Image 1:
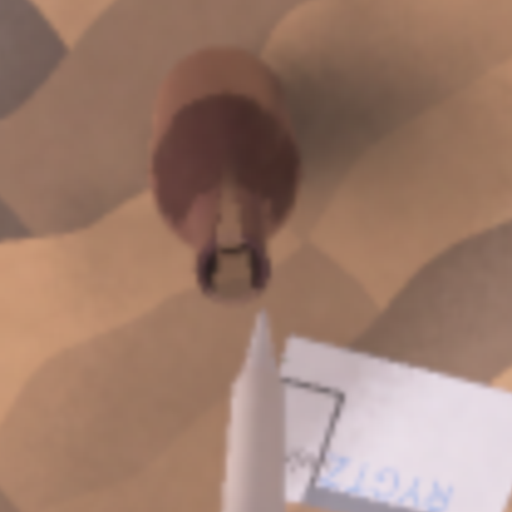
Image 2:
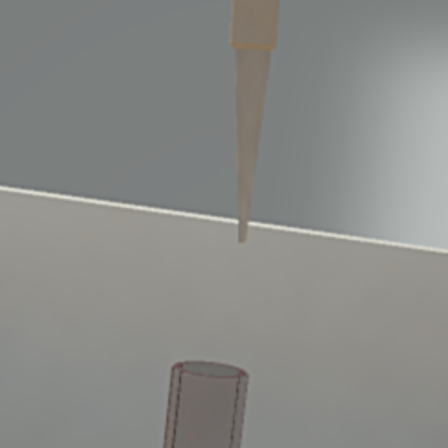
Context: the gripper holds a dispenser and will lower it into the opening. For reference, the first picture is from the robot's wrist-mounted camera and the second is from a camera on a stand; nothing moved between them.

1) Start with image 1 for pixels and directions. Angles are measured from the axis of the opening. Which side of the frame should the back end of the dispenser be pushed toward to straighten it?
Right
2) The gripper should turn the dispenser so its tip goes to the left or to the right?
So the tip goes to the left.
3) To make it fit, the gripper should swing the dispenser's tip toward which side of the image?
Left
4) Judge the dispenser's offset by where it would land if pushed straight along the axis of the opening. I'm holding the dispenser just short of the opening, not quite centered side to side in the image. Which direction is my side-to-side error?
Rightward.
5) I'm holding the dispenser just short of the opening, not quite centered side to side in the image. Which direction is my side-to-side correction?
Leftward.
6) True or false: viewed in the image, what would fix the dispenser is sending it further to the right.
False
